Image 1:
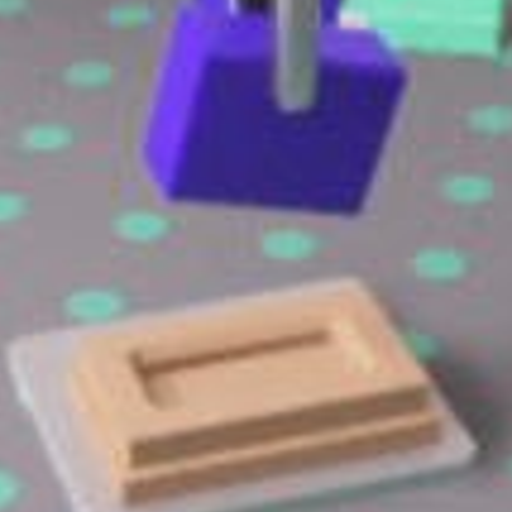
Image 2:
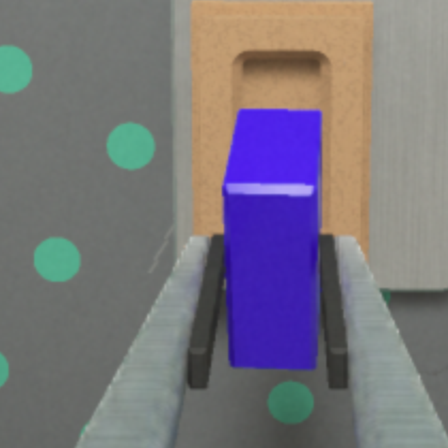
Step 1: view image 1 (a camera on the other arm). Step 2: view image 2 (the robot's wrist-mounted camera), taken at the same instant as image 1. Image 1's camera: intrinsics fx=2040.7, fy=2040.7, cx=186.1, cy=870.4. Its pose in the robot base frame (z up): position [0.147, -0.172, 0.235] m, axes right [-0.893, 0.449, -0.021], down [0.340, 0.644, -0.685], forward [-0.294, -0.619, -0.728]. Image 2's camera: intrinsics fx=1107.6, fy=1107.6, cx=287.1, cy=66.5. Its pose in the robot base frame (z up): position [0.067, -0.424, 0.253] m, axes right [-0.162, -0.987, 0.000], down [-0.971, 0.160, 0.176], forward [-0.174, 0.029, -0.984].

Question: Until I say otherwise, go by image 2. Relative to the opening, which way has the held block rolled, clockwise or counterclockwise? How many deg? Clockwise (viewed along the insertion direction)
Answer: 0°
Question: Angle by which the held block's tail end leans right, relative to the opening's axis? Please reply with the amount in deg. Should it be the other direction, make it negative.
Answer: -3
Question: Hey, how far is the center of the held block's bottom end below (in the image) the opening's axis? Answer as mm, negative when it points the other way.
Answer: 0.0
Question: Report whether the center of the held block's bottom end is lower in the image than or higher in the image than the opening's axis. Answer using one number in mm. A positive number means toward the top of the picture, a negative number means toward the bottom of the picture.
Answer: 0.0
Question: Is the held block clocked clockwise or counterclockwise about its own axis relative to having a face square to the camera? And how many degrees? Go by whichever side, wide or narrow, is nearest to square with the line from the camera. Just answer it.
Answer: 6° counterclockwise
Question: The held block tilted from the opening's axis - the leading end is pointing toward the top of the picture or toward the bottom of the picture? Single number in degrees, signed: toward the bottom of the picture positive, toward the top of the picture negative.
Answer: -15
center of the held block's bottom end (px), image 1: (250, 190)
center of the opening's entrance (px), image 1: (250, 359)
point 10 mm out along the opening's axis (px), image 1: (250, 302)
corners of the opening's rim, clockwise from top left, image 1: (136, 354), (334, 317), (366, 365), (162, 404)
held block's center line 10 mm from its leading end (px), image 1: (269, 126)
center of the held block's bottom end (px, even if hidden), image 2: (281, 194)
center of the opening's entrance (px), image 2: (281, 149)
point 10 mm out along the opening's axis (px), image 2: (280, 164)
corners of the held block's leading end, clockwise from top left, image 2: (243, 110), (317, 111), (316, 273), (248, 271)
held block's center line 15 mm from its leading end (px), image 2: (274, 250)
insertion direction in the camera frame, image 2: [0.00, -0.18, 0.98]
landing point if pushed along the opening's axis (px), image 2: (282, 149)
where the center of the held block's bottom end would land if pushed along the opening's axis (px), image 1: (250, 359)
